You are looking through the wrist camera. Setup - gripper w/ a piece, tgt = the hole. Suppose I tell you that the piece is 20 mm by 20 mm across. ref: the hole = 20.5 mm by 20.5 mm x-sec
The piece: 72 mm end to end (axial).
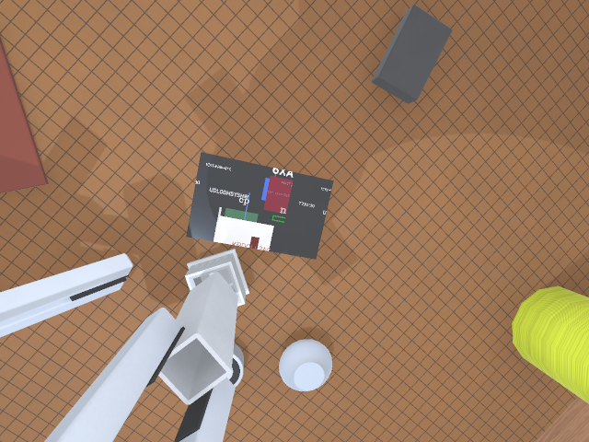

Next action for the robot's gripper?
Twist the piece 20° clockwise, as seen from its tail end. Then slide it straight in.
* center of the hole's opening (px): [215, 290]
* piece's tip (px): [214, 294]
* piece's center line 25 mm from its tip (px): [208, 313]
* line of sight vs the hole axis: 21°
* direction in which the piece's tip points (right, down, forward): [-0.13, -0.15, 0.98]
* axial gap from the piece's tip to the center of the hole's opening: 7.0 mm
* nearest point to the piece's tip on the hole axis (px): [214, 294]
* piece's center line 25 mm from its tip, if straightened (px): [208, 313]
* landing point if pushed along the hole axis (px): [215, 290]
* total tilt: 0°
